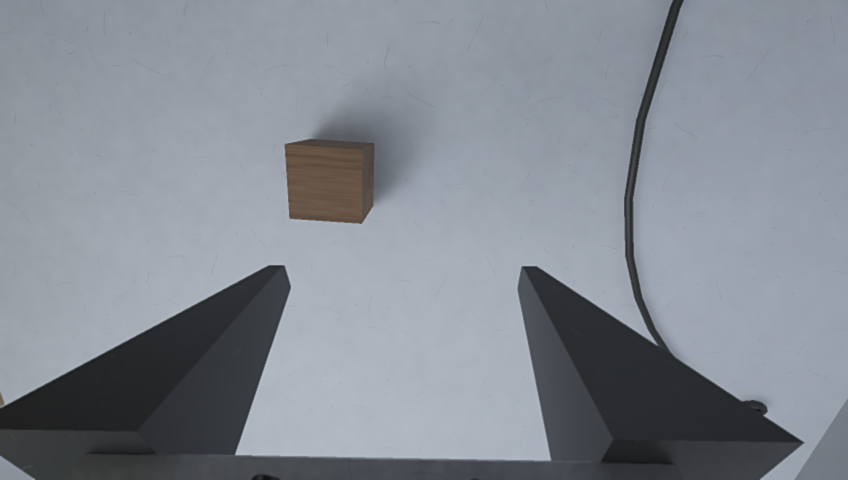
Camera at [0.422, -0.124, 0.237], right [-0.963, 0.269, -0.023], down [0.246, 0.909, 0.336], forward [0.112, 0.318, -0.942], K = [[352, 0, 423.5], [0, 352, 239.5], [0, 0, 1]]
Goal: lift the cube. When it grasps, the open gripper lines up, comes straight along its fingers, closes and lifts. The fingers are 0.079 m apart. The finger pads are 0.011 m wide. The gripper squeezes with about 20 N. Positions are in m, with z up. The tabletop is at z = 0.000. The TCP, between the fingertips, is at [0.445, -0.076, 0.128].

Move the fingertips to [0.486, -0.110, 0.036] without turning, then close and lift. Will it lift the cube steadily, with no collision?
Yes
